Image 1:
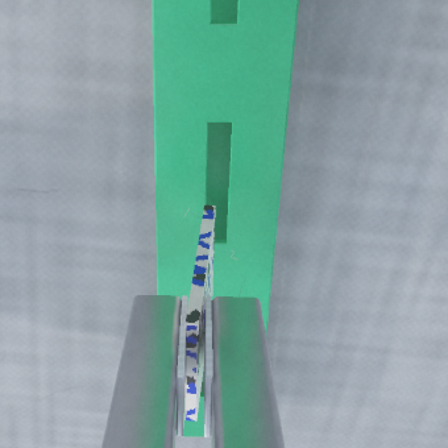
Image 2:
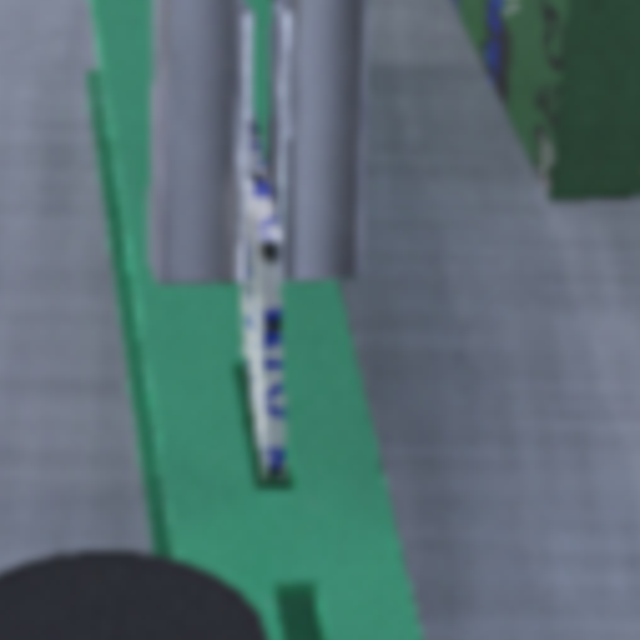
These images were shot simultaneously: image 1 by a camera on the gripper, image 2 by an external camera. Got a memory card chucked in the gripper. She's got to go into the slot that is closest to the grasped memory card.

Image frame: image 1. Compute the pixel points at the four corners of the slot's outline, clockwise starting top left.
(208, 122), (232, 123), (226, 243), (204, 243)

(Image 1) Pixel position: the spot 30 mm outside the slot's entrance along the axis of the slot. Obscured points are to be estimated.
(219, 276)

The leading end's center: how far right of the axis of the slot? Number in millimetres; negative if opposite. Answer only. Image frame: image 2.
-0.1

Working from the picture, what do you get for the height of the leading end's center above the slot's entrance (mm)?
8.4

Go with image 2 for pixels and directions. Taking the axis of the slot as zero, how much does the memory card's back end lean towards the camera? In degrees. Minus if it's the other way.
6

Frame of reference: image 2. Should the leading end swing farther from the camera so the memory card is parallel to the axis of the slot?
No

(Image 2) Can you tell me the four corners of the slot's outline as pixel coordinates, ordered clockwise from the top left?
(233, 364), (271, 363), (296, 488), (256, 490)

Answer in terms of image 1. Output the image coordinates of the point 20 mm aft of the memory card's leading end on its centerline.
(198, 326)

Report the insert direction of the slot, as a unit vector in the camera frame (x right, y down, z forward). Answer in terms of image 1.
[0.03, -0.64, 0.77]

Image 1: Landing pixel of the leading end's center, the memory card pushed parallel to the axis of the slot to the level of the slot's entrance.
(208, 232)

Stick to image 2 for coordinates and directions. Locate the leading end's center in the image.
(264, 412)

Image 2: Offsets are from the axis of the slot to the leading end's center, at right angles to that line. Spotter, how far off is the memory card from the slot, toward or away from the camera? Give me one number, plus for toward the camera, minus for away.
+10.6 mm

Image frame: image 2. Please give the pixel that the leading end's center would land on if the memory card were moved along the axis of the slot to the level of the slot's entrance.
(260, 476)

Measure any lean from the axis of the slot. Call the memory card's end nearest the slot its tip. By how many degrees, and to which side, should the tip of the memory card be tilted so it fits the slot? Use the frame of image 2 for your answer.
4° to the left

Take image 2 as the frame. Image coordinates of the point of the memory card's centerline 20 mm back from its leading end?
(260, 264)

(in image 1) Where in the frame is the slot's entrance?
(217, 186)

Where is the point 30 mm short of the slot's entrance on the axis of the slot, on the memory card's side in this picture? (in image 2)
(279, 194)

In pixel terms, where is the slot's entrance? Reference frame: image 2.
(264, 424)

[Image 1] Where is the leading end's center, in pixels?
(208, 255)

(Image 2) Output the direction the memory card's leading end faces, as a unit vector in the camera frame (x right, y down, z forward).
[-0.02, 0.89, 0.46]

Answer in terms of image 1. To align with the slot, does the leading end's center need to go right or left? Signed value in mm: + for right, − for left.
1.9
